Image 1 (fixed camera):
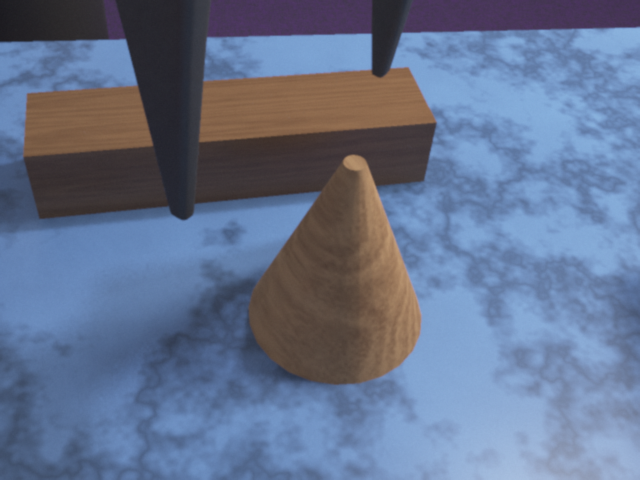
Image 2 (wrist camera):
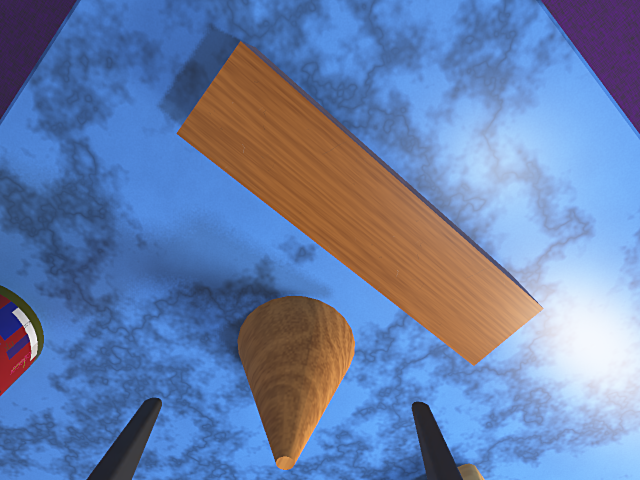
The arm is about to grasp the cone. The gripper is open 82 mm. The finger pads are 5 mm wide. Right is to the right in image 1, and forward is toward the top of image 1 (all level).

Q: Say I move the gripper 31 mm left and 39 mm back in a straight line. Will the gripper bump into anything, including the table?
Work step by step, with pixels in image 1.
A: Path of the gripper's tip: [292, 136] to [165, 226]
Height above the table: 61 mm to 61 mm
Nothing is in the way.
Answer: No
